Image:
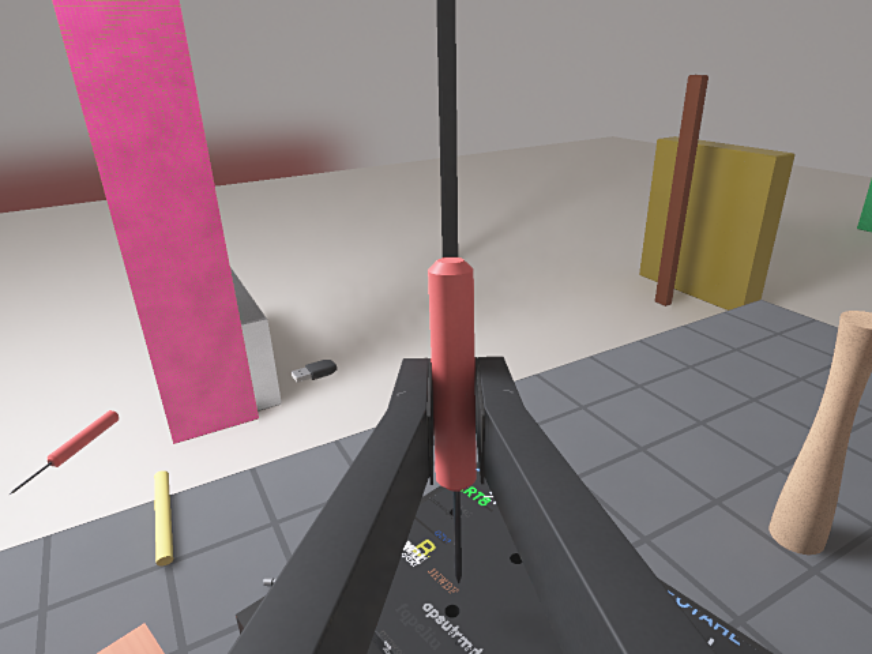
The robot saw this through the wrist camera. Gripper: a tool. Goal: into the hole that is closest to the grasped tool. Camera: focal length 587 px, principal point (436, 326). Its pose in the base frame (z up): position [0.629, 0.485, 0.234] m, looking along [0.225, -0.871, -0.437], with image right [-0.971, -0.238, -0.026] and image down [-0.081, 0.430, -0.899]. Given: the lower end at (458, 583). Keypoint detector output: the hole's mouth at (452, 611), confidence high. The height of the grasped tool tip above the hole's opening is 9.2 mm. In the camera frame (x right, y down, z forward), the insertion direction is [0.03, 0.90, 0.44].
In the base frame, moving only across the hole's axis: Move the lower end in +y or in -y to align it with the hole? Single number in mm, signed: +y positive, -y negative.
1
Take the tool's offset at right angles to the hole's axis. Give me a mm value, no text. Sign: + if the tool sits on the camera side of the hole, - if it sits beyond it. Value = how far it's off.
-1
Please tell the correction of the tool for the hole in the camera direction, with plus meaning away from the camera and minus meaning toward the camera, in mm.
-1 mm
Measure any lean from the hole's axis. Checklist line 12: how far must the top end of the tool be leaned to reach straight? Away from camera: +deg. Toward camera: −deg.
-7°
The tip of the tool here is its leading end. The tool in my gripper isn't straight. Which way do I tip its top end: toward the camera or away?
Toward the camera.
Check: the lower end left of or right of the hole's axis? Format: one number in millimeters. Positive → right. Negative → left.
2
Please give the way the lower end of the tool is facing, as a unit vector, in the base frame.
[-0.04, 0.12, -0.99]
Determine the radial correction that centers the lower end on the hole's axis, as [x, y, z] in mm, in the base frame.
[1.6, 1.2, 0.0]
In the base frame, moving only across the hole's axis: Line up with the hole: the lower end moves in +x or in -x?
+x
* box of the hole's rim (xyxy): [444, 604, 459, 617]
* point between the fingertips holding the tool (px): (453, 389)
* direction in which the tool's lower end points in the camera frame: [0.03, 0.95, 0.32]
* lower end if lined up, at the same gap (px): (451, 586)
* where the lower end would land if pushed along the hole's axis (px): (459, 608)
